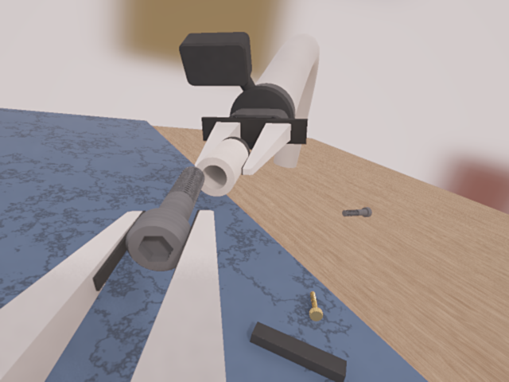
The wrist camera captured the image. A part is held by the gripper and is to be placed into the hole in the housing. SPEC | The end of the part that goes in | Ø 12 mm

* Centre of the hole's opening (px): (214, 177)
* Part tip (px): (193, 177)
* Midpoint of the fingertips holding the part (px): (172, 214)
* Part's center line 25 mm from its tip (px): (181, 199)
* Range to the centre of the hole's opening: 14.4 cm
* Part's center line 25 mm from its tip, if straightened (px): (171, 199)
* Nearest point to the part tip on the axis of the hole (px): (212, 179)
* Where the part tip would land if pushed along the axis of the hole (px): (195, 175)
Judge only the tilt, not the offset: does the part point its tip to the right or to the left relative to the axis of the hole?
Left
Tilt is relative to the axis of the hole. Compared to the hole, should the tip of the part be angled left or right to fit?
Right.
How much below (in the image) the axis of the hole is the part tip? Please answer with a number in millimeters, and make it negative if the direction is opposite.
-0.5
